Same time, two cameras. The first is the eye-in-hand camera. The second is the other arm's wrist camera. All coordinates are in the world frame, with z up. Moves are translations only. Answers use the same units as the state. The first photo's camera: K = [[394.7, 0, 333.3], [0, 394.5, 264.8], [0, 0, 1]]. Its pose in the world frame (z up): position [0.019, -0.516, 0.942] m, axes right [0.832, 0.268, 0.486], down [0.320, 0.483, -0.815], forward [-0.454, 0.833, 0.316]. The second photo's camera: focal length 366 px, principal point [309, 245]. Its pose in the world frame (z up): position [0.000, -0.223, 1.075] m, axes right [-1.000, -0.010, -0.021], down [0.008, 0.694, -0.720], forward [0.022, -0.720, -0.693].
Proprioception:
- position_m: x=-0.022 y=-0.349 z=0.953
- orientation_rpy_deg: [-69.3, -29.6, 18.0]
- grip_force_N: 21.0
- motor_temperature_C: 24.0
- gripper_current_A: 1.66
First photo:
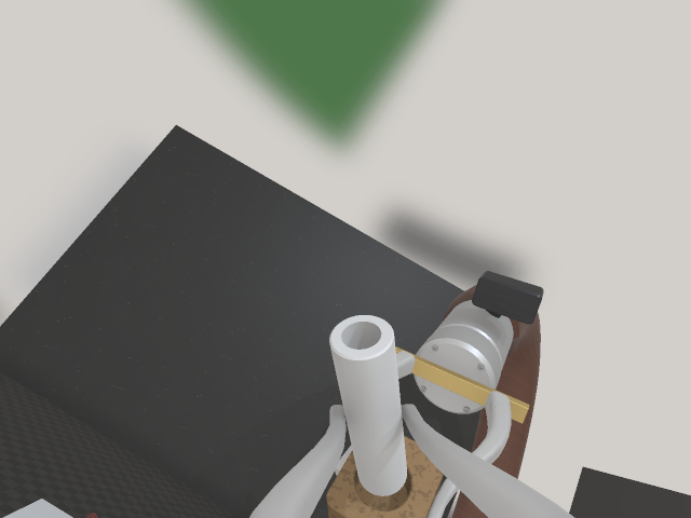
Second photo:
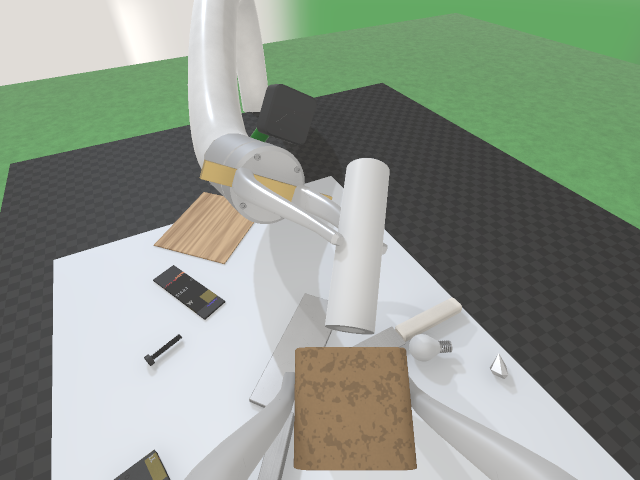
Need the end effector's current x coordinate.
-0.022 m
